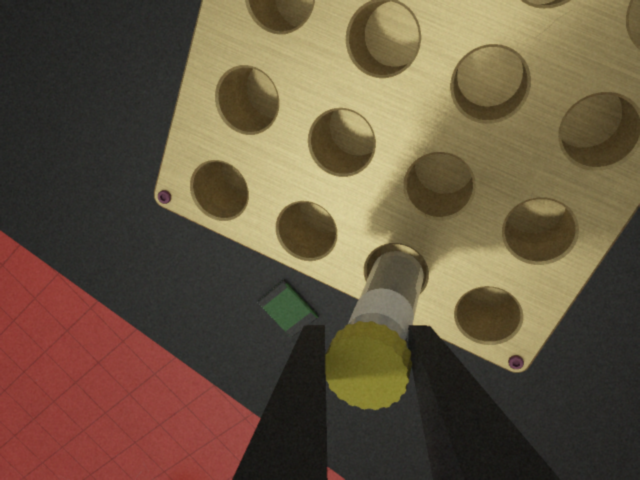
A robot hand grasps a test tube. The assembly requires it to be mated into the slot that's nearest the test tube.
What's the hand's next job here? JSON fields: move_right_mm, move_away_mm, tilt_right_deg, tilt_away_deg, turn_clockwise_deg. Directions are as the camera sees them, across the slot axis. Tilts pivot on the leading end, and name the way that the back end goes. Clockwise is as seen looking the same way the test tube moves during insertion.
{"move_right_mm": -0.8, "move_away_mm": 1.0, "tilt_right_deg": 0, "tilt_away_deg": 0, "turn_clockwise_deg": 0}
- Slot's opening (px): [395, 273]
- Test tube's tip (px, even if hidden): [397, 273]
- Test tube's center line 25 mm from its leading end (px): [387, 305]
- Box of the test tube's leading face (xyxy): [375, 252, 421, 294]
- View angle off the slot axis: 26.4°
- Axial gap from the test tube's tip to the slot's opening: 1.6 mm
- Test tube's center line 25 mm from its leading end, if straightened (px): [387, 305]
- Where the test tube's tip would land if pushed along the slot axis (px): [398, 271]
